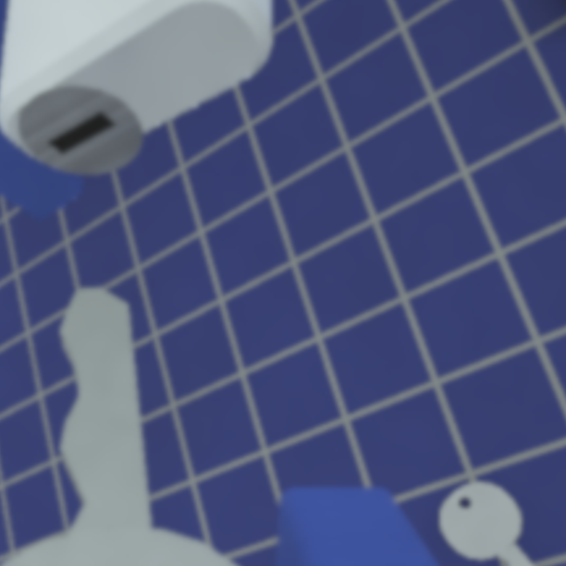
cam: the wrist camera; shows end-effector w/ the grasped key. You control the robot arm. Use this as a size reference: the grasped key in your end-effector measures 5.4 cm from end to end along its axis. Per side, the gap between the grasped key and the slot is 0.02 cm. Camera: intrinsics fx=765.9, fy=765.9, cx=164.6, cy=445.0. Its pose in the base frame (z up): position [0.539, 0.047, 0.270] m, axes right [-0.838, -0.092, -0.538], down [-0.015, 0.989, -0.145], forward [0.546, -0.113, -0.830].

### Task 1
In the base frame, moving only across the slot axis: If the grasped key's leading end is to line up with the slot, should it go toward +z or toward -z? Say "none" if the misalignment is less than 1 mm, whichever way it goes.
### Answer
+z
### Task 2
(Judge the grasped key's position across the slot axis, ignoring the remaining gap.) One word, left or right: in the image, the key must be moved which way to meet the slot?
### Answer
left
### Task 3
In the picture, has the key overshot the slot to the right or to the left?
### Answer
It has overshot to the right.
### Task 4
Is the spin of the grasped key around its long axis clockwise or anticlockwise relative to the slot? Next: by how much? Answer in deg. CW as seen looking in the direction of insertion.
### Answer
clockwise, 36°
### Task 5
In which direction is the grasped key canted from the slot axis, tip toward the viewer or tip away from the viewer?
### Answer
away
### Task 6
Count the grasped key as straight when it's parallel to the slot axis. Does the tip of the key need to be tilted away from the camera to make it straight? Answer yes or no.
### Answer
no
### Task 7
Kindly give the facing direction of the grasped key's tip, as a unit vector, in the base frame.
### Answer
[0.43, -0.83, -0.35]
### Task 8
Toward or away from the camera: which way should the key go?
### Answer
Toward the camera
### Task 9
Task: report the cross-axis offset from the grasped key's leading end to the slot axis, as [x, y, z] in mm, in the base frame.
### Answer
[0.8, -0.2, 2.2]
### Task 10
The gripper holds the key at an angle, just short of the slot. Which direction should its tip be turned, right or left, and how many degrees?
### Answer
Right, 4 degrees
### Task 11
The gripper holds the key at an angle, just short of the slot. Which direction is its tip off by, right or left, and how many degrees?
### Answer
Left, 4 degrees
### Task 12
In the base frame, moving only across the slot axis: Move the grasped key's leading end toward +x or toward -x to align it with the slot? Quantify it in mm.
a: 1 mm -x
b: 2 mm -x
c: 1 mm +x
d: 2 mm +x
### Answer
c
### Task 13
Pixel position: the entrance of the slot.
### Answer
(81, 133)
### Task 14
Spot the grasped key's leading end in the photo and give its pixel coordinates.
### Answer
(89, 296)
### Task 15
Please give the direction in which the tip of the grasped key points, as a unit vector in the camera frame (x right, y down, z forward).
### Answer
[-0.10, -0.78, 0.62]
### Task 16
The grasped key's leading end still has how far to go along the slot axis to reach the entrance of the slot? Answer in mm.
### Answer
19 mm
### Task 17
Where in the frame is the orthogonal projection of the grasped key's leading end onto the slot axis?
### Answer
(70, 288)
